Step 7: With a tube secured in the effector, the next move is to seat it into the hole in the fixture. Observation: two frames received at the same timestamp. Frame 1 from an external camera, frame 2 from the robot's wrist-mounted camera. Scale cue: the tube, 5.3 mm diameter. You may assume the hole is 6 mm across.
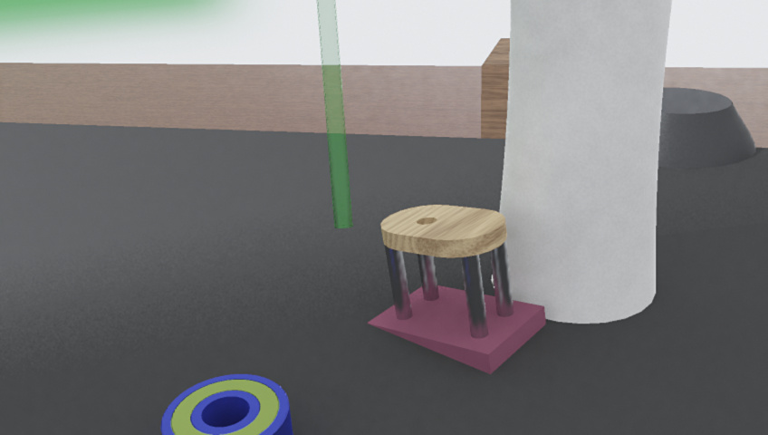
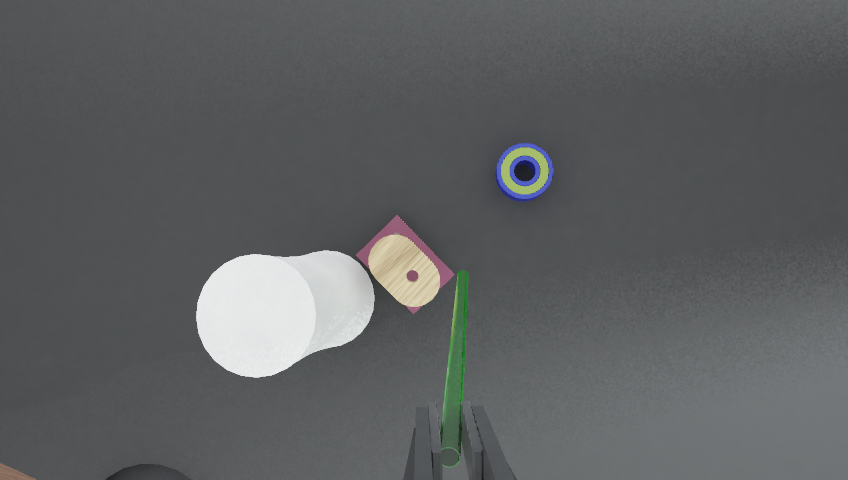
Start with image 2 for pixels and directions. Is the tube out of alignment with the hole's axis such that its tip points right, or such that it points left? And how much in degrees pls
6° right
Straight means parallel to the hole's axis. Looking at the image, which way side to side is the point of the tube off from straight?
Right
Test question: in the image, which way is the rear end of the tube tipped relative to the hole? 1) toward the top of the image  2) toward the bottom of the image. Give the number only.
2
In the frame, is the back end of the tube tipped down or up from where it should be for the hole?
down
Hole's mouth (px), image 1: [426, 220]
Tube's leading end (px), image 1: [343, 226]
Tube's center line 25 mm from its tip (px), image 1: [336, 139]
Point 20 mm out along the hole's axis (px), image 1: [417, 154]
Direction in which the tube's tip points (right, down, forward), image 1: [0.07, 0.99, 0.15]
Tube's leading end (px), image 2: [462, 275]
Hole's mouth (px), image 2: [412, 276]
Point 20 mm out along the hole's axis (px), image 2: [412, 281]
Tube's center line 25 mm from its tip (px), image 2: [461, 291]
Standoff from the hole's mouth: 0.003 m
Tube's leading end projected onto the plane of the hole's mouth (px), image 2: [462, 274]
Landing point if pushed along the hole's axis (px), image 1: [345, 236]
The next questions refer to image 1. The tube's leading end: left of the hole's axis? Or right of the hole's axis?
Left
